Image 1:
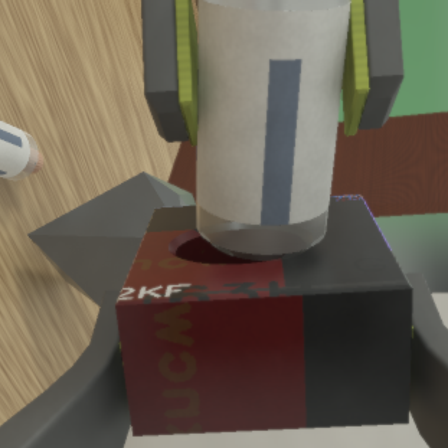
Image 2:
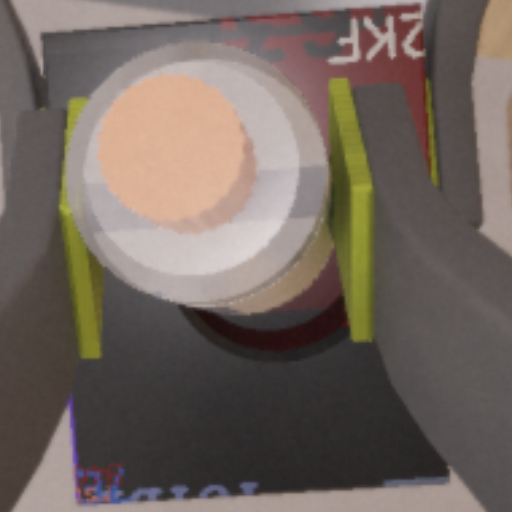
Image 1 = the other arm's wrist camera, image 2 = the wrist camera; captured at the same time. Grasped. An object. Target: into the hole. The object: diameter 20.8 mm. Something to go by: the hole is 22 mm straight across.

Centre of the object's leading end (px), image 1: x=260, y=237
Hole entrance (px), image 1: x=240, y=241
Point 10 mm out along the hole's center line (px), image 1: x=236, y=181
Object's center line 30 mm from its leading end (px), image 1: x=271, y=43
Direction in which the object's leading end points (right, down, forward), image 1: [-0.02, 0.84, 0.54]
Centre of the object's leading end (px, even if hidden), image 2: x=241, y=219
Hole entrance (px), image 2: x=275, y=252
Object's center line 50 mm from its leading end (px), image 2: x=183, y=160
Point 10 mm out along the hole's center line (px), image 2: x=279, y=259
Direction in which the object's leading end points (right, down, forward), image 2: [0.17, 0.07, 0.98]
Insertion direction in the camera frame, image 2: [0.06, -0.07, 1.00]
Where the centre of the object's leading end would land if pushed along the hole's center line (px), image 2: x=241, y=218
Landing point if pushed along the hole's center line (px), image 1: x=260, y=246
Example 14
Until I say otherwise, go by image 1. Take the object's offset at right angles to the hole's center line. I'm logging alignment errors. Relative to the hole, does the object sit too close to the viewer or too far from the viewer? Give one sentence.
It sits too close to the viewer.
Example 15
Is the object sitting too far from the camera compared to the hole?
No
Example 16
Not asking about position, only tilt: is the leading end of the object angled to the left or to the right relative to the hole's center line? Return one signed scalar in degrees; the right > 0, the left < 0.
-6
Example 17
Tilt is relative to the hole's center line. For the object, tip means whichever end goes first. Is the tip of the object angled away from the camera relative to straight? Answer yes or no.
yes
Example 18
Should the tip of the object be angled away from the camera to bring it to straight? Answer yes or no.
no
